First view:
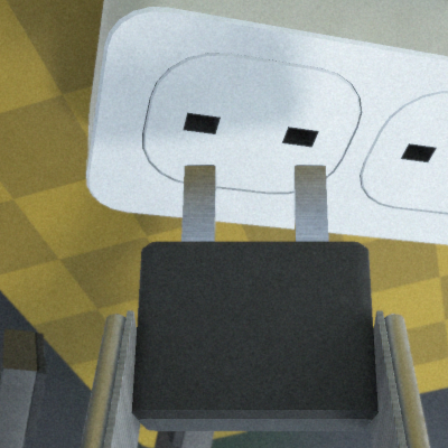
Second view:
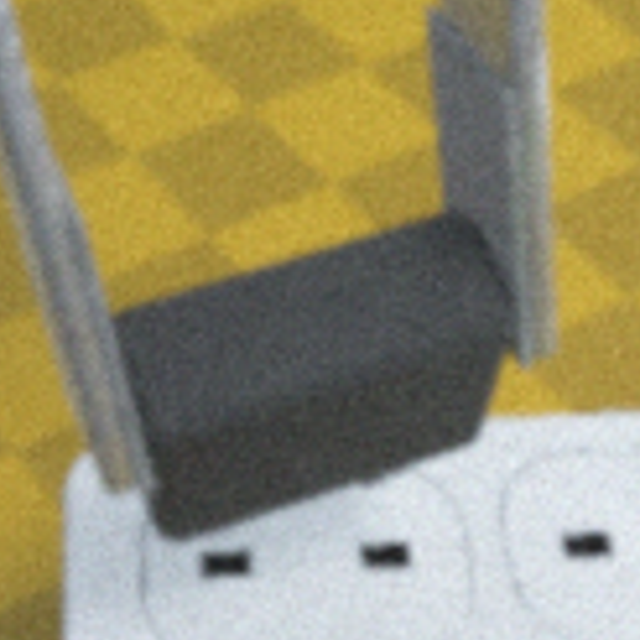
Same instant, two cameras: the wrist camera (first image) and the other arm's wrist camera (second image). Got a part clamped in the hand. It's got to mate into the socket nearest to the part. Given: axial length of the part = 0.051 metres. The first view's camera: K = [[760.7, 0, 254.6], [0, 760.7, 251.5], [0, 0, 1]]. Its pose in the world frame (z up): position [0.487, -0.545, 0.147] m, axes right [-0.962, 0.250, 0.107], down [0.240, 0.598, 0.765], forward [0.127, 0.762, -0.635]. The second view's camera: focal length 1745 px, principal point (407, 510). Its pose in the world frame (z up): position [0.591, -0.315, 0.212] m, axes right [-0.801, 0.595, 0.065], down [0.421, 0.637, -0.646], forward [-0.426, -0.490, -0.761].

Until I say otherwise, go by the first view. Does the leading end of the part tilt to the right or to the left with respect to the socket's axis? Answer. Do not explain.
Right

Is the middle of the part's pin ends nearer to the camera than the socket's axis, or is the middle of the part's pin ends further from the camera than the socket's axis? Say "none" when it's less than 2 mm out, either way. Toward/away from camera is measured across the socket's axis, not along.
none

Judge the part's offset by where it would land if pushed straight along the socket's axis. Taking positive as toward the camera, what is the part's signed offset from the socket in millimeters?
+1.1 mm

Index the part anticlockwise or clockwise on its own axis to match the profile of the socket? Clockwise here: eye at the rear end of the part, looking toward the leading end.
Clockwise

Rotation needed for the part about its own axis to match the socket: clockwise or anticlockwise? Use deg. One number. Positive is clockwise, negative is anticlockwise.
16

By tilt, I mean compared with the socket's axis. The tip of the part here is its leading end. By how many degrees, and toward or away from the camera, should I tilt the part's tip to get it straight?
17 degrees, away from the camera.

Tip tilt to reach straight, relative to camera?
17° away from the camera.
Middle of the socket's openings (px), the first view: (251, 130)
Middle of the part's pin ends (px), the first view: (255, 168)
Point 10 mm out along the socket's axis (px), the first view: (256, 162)
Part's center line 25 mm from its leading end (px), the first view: (255, 284)
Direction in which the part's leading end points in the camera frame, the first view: [0.00, -0.93, 0.37]
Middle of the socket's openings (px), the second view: (306, 560)
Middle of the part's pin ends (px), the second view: (301, 496)
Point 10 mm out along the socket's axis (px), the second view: (308, 513)
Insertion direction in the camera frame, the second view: [-0.07, 0.65, 0.76]
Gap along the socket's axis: 12.6 mm
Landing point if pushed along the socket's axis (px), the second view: (299, 556)
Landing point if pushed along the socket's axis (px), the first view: (248, 127)

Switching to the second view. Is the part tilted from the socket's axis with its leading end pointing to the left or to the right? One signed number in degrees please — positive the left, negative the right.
1

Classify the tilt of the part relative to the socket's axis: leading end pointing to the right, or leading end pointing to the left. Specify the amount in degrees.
Left, 1°
